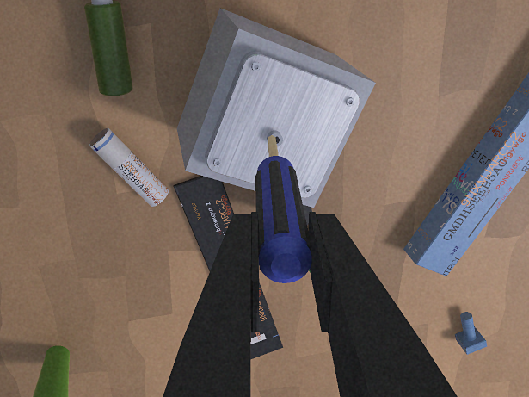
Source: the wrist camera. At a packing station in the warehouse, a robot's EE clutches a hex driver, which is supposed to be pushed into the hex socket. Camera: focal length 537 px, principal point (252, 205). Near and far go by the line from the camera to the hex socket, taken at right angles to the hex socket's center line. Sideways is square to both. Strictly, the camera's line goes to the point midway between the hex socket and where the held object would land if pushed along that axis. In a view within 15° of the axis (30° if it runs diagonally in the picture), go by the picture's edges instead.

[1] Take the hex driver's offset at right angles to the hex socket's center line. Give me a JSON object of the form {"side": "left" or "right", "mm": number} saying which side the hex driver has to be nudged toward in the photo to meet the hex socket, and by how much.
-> {"side": "right", "mm": 1}
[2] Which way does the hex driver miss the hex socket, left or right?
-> left
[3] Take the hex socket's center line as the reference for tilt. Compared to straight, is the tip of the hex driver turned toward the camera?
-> No
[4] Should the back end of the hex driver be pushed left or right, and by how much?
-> Right, 7°
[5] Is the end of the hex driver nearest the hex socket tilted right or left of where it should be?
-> right
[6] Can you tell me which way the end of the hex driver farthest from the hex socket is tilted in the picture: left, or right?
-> Left
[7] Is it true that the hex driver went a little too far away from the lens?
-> No
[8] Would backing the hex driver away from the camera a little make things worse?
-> No
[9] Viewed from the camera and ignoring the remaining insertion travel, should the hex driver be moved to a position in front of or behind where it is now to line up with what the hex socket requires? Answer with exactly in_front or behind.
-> behind
